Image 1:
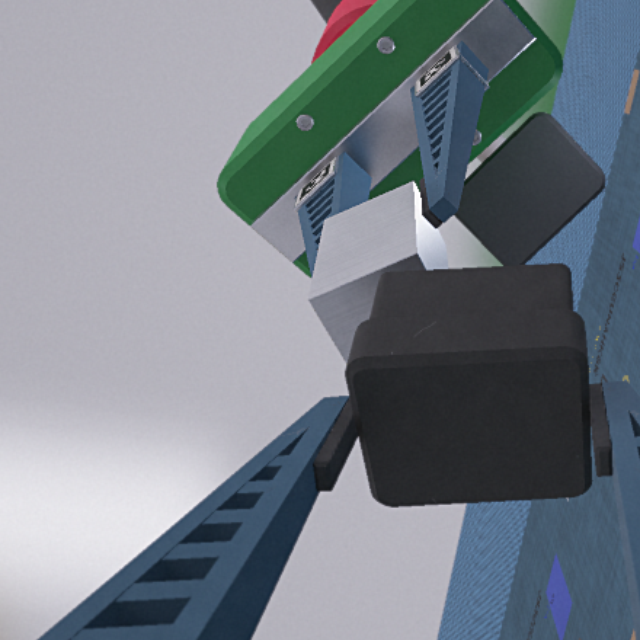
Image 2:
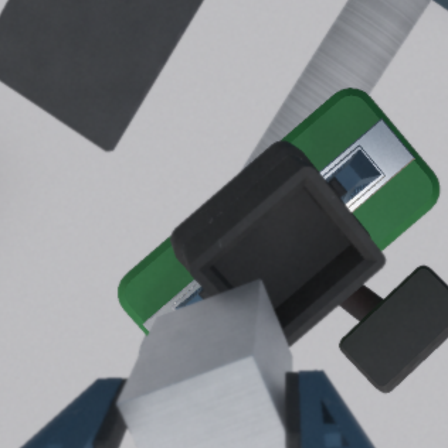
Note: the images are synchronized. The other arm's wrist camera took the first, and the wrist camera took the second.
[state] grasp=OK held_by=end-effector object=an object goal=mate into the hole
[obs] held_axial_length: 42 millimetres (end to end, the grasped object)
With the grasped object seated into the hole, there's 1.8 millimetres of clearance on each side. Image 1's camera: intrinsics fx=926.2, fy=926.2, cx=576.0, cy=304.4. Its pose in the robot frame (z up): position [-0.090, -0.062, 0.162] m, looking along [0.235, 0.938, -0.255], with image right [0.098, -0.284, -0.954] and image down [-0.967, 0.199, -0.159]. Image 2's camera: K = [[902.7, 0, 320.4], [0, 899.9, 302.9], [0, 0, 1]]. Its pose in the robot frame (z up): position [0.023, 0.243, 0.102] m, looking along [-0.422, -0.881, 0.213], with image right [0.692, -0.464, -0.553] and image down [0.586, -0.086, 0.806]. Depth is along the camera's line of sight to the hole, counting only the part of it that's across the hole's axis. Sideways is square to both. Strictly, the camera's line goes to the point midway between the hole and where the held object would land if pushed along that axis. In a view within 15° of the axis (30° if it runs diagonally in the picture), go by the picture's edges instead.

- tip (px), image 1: (383, 314)
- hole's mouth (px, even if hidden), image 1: (481, 334)
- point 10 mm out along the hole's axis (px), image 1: (483, 301)
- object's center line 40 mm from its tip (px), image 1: (386, 235)
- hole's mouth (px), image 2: (290, 265)
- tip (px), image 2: (225, 336)
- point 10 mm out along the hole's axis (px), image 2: (301, 279)
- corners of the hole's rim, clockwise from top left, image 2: (210, 270), (306, 187), (367, 260), (274, 339)
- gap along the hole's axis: 8.8 mm
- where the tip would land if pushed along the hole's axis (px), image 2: (218, 321)
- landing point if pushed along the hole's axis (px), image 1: (376, 343)

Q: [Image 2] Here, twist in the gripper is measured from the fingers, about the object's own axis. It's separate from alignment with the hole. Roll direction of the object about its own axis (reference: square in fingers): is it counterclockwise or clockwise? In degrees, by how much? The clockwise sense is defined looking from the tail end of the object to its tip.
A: counterclockwise, 19°

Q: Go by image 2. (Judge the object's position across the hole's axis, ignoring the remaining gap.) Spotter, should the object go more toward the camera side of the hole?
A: Yes

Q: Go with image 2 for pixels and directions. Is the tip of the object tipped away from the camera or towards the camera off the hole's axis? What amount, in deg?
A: away, 7°

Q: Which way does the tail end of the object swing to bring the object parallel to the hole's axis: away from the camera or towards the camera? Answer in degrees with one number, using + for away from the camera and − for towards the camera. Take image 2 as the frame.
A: 7

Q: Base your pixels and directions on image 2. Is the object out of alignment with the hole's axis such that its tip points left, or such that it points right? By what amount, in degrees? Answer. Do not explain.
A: right, 9°

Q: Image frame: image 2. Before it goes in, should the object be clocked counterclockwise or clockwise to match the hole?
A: counterclockwise

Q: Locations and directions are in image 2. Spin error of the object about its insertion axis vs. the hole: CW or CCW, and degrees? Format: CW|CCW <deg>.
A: CW 18

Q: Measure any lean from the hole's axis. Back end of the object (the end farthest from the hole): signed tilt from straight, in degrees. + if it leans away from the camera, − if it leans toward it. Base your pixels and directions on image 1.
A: 11°

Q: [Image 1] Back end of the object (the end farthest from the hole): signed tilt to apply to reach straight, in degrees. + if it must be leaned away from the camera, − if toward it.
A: -11°
